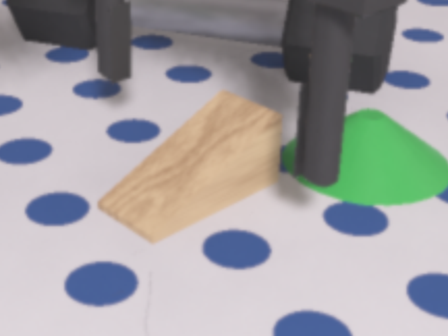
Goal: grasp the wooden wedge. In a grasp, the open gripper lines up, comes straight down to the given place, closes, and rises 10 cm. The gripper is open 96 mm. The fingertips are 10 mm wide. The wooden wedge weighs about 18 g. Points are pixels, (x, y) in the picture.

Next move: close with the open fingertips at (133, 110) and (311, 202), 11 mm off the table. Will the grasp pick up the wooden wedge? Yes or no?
Yes
